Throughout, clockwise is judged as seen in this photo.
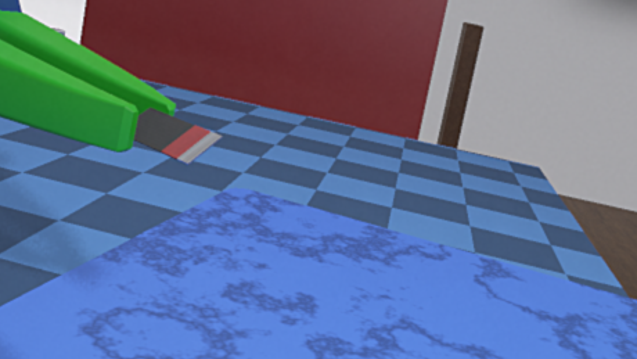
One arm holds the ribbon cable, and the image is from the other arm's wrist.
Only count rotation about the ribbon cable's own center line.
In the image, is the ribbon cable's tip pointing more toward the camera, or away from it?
toward

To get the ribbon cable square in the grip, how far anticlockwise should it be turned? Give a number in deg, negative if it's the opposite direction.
-29
